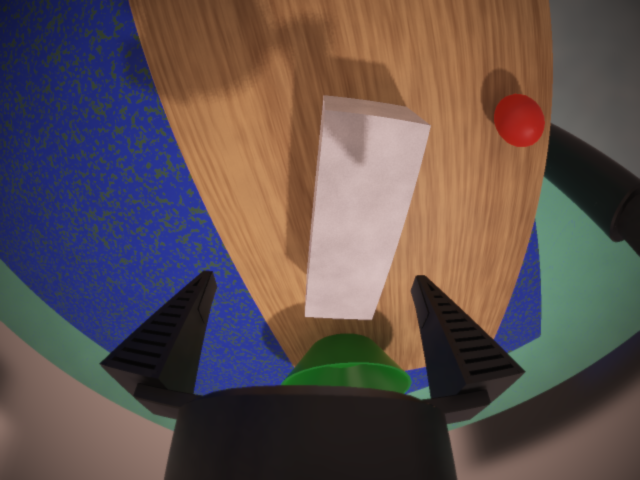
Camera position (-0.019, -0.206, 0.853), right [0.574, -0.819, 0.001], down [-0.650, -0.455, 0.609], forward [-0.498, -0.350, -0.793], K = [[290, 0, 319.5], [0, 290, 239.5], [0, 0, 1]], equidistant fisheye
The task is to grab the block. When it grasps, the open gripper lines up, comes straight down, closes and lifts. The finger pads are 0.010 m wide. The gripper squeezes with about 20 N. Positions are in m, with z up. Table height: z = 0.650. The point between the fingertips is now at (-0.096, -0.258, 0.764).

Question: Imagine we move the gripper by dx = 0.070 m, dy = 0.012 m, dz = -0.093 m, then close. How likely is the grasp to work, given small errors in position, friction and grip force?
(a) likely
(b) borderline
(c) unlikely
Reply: c

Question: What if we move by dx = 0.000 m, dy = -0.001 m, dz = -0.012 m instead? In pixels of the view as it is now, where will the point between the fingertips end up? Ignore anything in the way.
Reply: (315, 264)

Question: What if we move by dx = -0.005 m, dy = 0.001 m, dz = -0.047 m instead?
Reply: (309, 227)

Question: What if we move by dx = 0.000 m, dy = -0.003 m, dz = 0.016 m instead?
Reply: (320, 313)

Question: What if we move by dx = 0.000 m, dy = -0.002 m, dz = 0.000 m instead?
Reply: (317, 285)

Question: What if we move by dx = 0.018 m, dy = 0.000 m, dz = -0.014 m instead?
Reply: (336, 238)

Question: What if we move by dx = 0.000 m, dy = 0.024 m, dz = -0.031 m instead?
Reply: (275, 218)

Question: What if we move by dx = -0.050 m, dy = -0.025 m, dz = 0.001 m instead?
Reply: (301, 348)

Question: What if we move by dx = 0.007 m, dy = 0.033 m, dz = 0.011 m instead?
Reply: (250, 255)
